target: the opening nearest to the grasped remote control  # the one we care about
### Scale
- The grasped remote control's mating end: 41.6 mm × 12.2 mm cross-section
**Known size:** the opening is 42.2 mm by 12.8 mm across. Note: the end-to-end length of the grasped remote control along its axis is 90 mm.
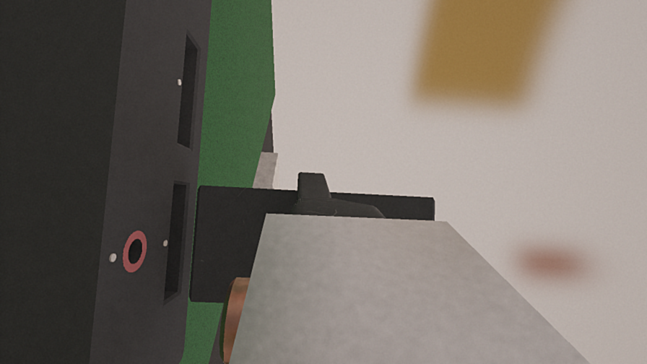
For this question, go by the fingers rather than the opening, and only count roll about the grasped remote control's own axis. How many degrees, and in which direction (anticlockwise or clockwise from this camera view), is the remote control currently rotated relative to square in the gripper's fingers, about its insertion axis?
23°, clockwise

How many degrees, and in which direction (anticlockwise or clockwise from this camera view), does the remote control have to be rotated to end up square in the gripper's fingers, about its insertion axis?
23°, anticlockwise
